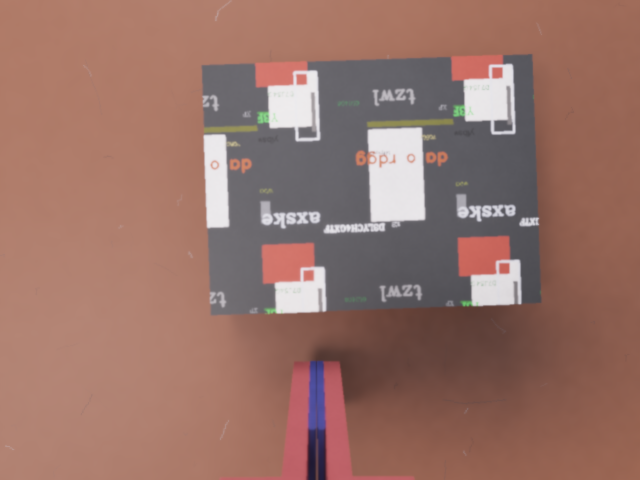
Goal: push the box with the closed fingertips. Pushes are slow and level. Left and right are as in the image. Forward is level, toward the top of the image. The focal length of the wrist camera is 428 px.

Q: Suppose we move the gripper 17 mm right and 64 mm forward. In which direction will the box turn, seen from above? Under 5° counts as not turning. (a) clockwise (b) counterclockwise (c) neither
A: c

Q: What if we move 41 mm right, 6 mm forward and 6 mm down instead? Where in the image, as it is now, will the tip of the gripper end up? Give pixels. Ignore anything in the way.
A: [435, 364]

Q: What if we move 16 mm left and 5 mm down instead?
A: [269, 384]

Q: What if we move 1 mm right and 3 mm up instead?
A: [320, 391]

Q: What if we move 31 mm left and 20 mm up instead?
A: [207, 413]

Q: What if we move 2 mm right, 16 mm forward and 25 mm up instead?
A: [325, 360]
